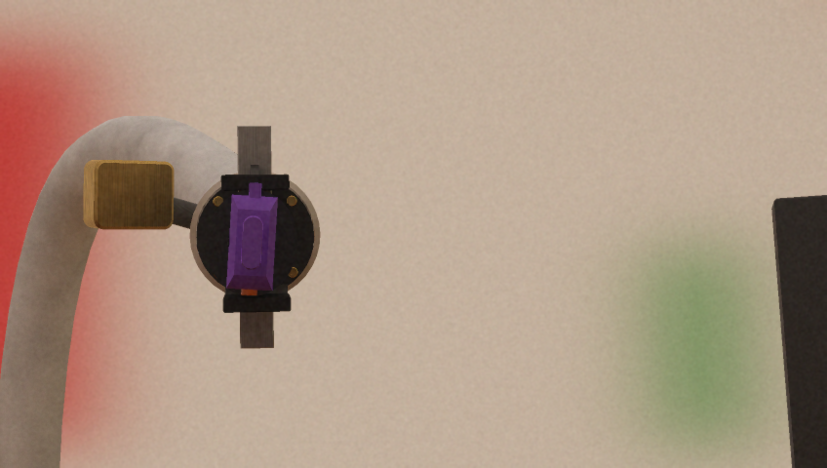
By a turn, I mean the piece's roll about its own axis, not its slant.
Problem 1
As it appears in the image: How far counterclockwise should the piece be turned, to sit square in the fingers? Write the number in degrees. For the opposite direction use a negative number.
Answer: 4
